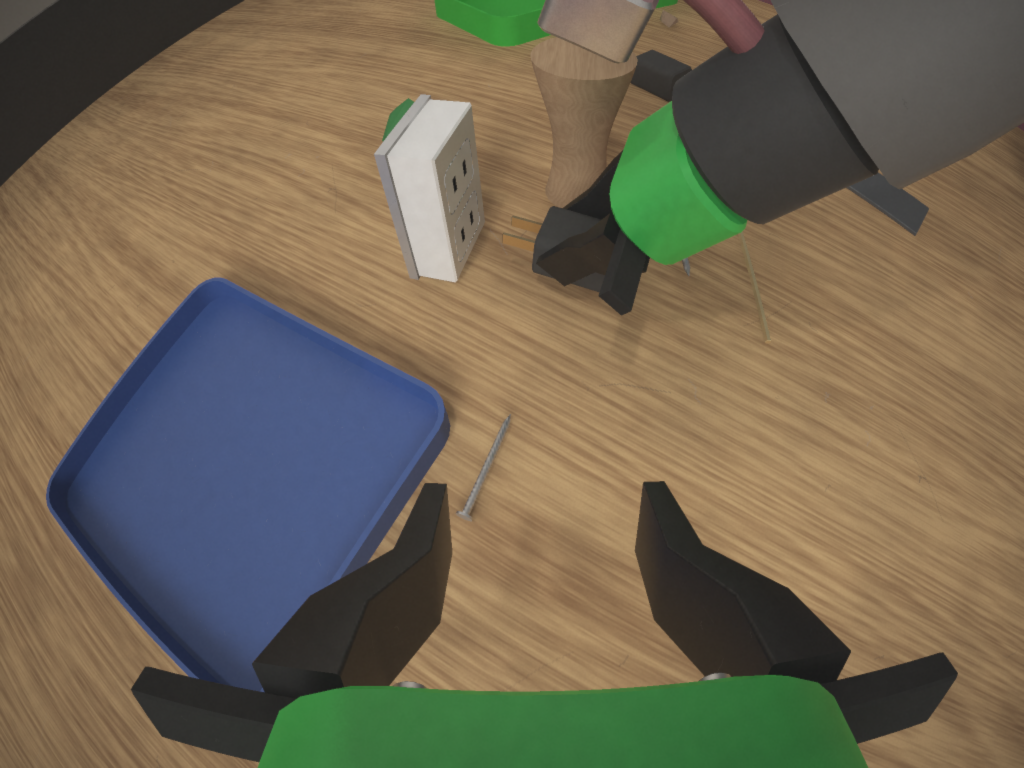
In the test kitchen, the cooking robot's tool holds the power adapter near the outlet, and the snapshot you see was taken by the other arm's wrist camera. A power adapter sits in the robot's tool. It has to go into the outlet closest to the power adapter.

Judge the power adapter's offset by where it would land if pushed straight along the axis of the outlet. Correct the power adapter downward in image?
Yes

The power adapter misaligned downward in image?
No

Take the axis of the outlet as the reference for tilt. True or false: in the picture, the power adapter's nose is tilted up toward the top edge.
True
